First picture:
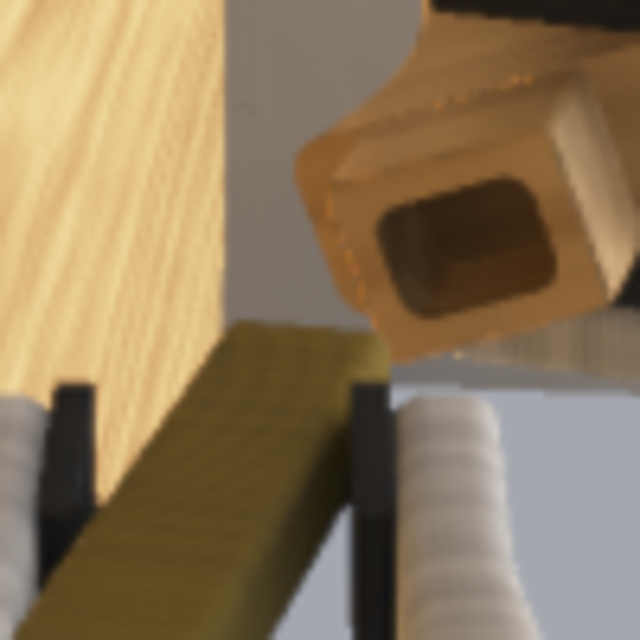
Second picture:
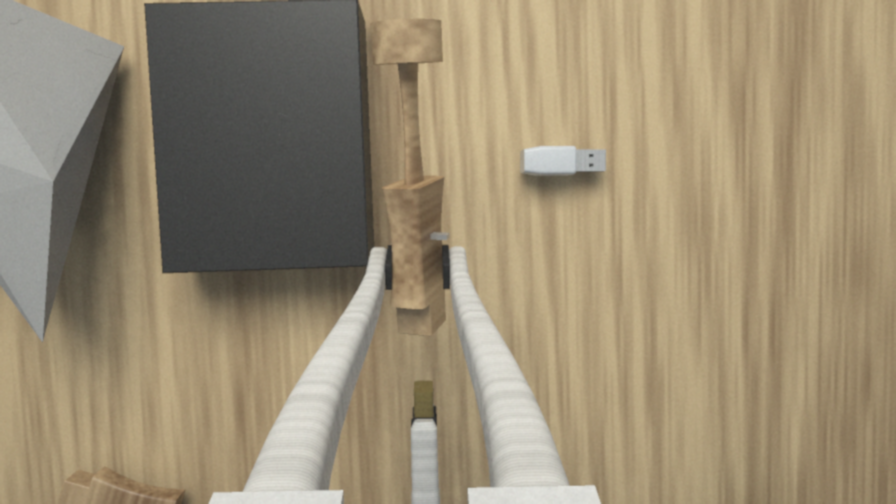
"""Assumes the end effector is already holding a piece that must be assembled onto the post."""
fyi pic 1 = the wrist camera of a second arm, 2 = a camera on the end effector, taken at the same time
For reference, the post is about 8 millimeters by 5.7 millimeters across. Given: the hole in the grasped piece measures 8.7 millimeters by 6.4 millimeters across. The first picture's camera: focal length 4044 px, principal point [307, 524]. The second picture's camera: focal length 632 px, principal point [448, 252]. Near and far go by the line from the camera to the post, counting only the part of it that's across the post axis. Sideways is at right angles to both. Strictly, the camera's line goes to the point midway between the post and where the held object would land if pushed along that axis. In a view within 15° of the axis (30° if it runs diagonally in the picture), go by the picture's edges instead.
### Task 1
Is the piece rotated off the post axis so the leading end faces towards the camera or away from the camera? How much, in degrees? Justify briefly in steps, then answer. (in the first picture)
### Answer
Leading end at [466, 249]
30 mm back along its center line: [577, 62]
If it were straight, that would be at [566, 75]
The difference has a component of 17.4 px towards the camera
At about 16.71 px/mm, that's 17.4 / 16.71 = 1.0 mm
Its tail end leans asin(1.0 / 30) = 2° that way, so its leading end points away from the camera
Final answer: 2 degrees away
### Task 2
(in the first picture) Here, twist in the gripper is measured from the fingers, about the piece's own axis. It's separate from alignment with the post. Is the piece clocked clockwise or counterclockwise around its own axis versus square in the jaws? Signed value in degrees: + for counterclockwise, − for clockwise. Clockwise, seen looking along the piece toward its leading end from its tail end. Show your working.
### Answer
Across its leading end, its midline runs from [432, 156] to [500, 340]
Square in the fingers, that would run from [467, 153] to [465, 342]
So it's rolled about 21° clockwise
Final answer: -21
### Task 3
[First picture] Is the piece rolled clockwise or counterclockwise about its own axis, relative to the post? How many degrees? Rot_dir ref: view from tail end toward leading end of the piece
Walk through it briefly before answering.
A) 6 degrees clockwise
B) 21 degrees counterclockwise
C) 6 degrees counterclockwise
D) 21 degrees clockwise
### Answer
Across its leading end, its midline runs from [432, 156] to [500, 340]
Matched to the post, that would run from [467, 153] to [465, 342]
So it's rolled about 21° clockwise
Final answer: D
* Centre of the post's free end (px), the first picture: [305, 383]
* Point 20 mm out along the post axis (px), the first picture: [394, 241]
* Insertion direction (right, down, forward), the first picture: [-0.23, 0.39, -0.89]
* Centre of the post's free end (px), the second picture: [423, 386]
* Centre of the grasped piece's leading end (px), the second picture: [422, 326]
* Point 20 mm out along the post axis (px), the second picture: [421, 322]
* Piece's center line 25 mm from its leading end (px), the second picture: [417, 241]
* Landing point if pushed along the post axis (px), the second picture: [424, 392]
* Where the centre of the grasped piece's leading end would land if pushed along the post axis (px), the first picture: [382, 393]
